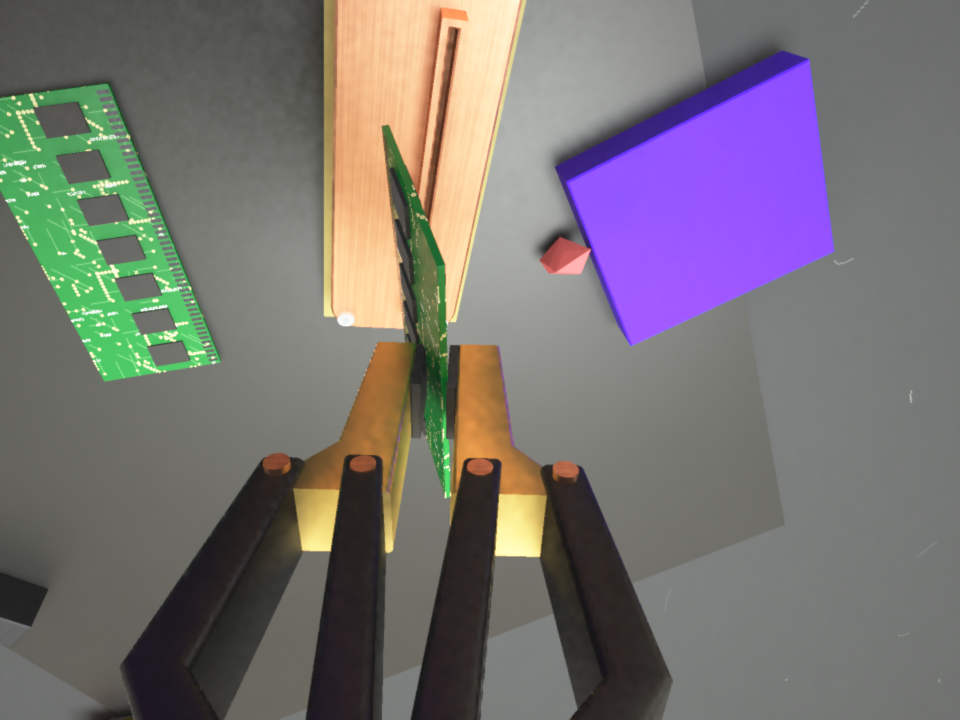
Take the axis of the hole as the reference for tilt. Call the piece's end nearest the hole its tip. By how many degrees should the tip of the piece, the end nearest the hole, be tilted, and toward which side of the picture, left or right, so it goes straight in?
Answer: 12° to the right

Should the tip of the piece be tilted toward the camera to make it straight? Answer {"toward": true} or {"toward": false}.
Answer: {"toward": false}

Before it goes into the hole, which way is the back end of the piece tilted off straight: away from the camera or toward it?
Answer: The back end is tilted 5° away from the camera.

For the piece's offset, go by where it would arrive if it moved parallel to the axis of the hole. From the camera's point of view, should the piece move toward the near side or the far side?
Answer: Toward the near side.

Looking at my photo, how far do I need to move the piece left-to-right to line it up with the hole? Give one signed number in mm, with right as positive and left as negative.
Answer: +9.7 mm

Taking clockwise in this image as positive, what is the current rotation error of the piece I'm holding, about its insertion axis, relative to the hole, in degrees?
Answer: -10°

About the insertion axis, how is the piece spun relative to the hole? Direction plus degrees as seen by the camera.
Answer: CCW 10°

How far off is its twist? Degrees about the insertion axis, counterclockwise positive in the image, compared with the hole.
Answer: +10
